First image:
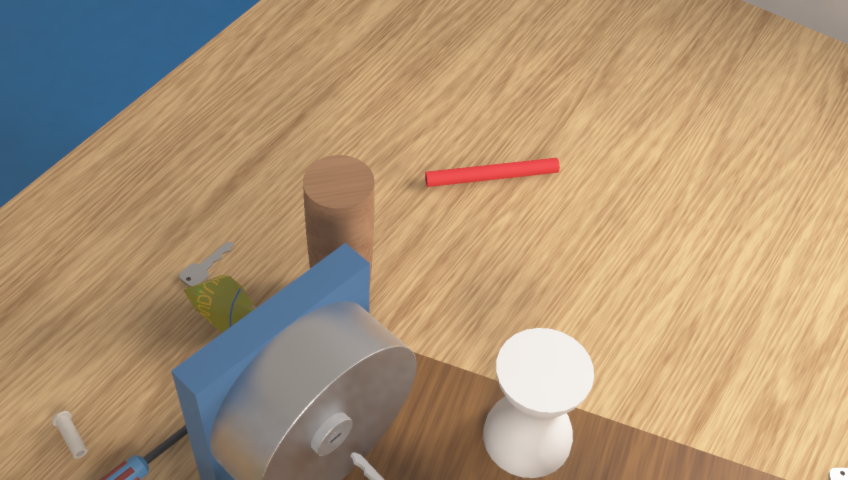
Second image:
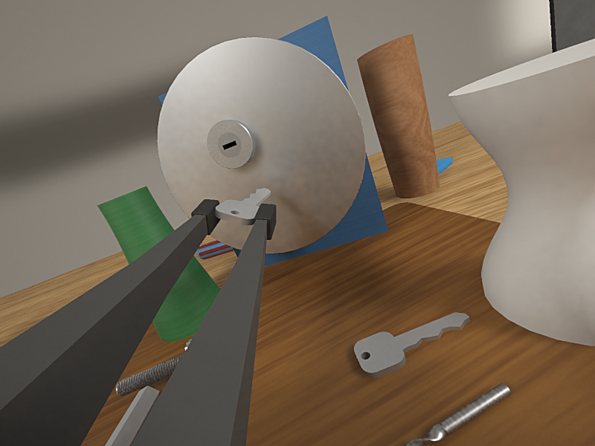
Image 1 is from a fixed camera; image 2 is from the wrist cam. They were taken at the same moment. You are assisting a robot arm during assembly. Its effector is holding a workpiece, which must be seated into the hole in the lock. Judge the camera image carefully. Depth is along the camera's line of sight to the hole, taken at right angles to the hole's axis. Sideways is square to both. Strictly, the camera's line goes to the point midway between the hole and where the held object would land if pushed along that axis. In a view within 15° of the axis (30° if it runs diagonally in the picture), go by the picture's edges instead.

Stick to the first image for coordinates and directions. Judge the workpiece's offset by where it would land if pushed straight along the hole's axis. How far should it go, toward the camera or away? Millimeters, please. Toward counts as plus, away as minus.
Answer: +33.0 mm
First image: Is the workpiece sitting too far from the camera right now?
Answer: Yes
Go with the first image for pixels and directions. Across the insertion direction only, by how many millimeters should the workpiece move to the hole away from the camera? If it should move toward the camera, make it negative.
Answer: -33.0 mm
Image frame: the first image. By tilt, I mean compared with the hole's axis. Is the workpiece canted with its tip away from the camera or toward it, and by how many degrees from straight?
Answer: Tip away from the camera, 3.5°
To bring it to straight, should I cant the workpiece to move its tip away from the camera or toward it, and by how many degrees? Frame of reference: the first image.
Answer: Tip toward the camera, 3.5°
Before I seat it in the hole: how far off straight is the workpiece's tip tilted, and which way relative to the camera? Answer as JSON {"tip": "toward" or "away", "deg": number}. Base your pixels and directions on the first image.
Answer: {"tip": "away", "deg": 3.5}
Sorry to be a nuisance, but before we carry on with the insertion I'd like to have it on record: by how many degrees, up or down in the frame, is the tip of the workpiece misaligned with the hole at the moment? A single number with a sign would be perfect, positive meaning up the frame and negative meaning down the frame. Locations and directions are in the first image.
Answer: +2.9°
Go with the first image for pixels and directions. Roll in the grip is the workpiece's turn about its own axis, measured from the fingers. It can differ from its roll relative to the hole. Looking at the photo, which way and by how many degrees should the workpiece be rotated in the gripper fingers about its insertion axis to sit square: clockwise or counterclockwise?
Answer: counterclockwise, 8.8°
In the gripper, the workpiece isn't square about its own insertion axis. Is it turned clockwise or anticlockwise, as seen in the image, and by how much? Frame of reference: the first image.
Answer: clockwise, 8.8°
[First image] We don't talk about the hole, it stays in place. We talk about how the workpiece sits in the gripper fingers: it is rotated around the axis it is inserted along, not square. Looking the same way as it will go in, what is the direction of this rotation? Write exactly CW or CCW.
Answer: CW
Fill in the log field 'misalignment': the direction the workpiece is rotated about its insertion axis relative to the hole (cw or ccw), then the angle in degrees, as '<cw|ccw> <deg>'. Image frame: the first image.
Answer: cw 32.9
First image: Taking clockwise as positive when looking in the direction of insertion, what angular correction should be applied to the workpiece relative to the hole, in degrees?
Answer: -32.9°
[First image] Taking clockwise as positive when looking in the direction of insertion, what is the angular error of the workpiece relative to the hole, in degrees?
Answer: 32.9°
